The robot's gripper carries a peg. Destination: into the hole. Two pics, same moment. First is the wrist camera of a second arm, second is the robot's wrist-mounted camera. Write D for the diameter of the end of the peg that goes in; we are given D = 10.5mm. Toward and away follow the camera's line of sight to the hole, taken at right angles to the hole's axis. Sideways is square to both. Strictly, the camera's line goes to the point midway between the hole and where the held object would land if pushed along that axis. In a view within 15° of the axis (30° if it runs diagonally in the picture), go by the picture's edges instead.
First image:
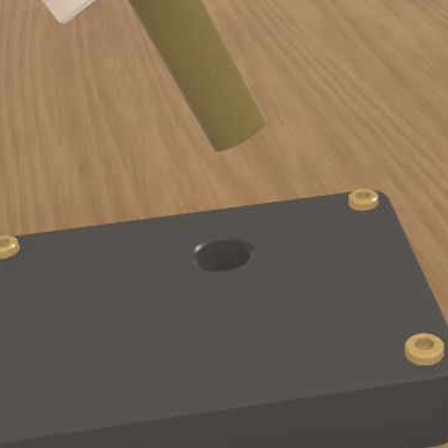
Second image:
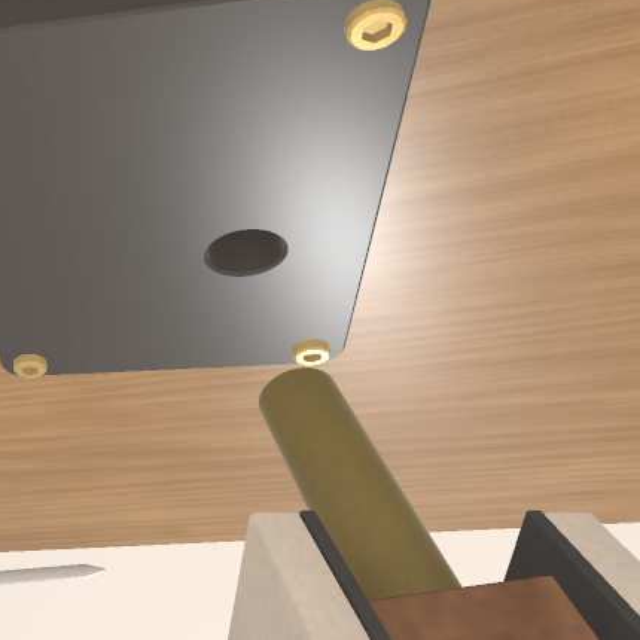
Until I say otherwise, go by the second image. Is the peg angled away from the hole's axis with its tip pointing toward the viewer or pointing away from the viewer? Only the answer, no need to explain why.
away
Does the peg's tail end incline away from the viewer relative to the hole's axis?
no
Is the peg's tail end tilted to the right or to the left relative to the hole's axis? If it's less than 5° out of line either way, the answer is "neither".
right
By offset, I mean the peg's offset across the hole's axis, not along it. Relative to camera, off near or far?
Far
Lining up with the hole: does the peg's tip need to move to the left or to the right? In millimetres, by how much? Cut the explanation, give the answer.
3.4 mm left
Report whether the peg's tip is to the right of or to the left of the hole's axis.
right
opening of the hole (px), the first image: x=222, y=253
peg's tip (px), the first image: x=239, y=135
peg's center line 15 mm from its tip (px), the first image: x=194, y=53
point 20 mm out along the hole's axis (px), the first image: x=206, y=152
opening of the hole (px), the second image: x=245, y=253
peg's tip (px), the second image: x=297, y=398
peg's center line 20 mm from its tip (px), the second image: x=359, y=510
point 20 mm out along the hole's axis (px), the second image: x=266, y=376
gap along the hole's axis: 20.4 mm
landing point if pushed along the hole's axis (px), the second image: x=274, y=274
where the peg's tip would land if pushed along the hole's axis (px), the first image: x=252, y=237
